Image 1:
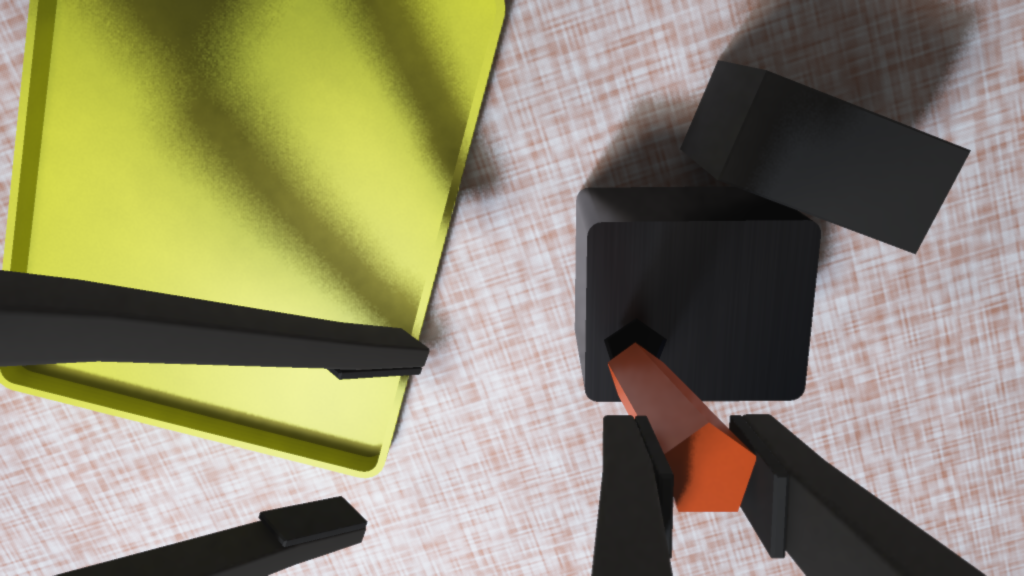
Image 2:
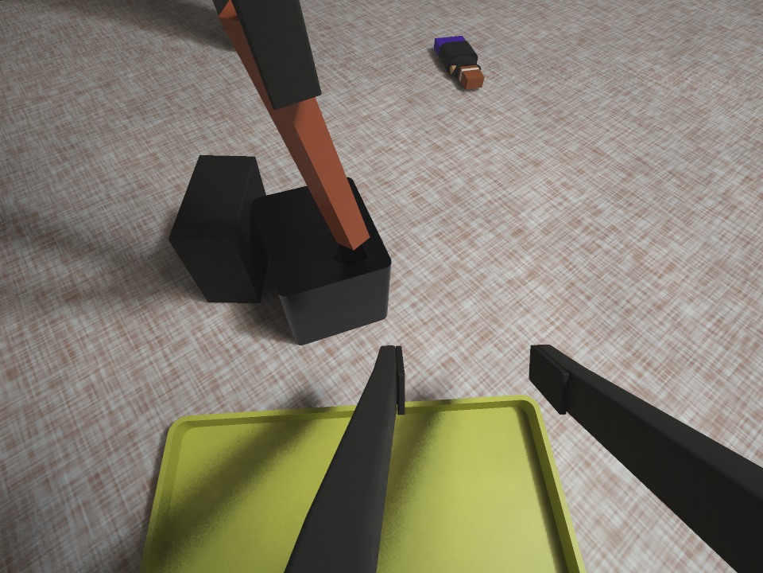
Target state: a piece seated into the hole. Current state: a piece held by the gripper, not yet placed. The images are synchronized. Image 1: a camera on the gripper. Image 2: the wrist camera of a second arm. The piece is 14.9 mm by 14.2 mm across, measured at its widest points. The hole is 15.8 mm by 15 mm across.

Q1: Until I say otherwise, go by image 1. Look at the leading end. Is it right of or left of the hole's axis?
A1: Left

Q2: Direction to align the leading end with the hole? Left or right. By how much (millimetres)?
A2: Right, 1.9 mm
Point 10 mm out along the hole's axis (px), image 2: [349, 238]
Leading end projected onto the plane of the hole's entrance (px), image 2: [354, 253]

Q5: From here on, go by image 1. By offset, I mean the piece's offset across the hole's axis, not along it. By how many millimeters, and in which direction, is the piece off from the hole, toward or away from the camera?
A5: 0.6 mm away from the camera

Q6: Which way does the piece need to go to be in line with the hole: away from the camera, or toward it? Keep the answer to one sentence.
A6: It needs to go toward the camera.
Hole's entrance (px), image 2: [350, 251]
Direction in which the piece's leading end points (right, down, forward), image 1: [0.02, -0.07, 1.00]
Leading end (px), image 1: [635, 371]
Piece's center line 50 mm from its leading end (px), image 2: [315, 151]
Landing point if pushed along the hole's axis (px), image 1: [629, 353]
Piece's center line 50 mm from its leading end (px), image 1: [663, 409]

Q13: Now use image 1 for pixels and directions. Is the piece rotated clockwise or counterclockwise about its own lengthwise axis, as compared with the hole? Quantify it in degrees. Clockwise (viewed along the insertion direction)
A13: 0°
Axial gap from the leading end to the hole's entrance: 13.2 mm
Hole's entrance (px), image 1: [635, 349]
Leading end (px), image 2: [353, 235]

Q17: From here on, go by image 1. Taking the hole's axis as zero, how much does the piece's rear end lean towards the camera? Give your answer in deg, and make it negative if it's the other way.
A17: 13

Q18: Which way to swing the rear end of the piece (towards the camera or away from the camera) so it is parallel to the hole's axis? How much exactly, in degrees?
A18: Away, 13°
